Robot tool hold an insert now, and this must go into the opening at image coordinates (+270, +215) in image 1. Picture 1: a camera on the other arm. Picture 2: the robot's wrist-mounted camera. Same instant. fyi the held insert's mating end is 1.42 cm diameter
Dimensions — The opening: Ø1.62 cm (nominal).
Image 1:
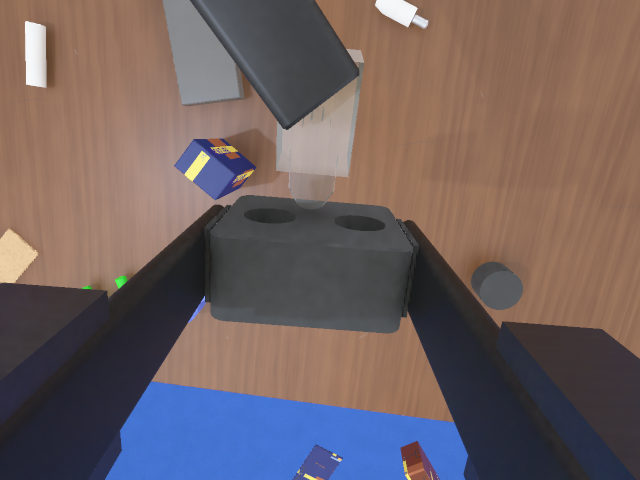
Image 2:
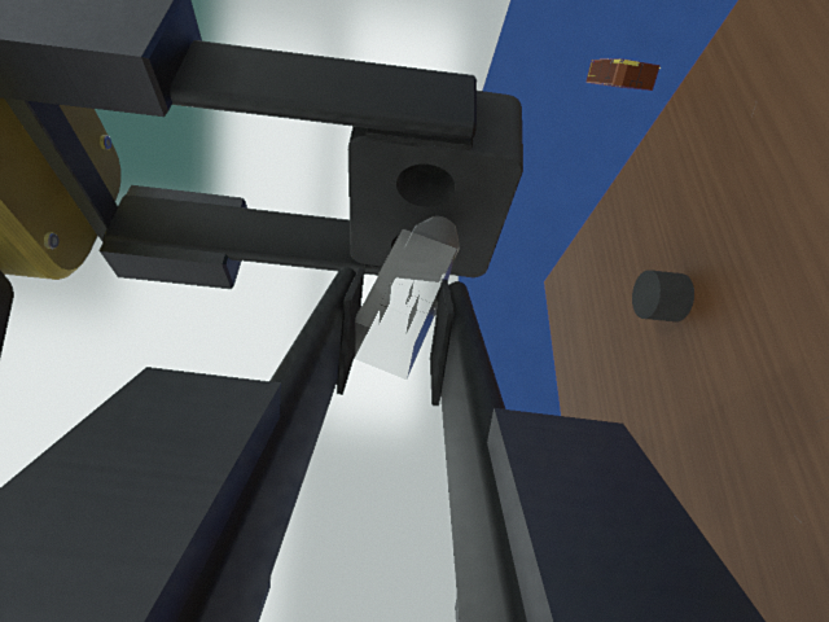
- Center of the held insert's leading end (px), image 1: [310, 201]
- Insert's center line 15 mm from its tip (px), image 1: [313, 158]
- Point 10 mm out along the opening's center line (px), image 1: [272, 183]
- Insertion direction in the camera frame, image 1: [-0.08, 0.94, 0.33]
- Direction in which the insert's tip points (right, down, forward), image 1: [-0.08, 0.81, 0.58]
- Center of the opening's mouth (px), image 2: [425, 186]
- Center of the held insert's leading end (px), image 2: [441, 227]
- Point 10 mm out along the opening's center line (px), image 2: [422, 214]
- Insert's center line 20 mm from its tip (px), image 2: [417, 279]
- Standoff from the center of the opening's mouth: 3.7 mm
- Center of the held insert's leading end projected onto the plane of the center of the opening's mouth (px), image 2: [442, 217]
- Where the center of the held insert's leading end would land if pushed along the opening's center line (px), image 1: [309, 213]
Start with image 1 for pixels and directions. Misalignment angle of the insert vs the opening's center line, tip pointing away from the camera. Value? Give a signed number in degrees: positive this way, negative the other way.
16
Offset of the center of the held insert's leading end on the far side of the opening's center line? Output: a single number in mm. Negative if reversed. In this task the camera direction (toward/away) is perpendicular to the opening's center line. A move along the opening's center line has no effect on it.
5.6
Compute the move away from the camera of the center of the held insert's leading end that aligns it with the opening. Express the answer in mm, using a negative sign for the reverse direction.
-5.6
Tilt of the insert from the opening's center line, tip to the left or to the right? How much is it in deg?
1° right
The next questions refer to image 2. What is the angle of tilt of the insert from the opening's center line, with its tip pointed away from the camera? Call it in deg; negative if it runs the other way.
1
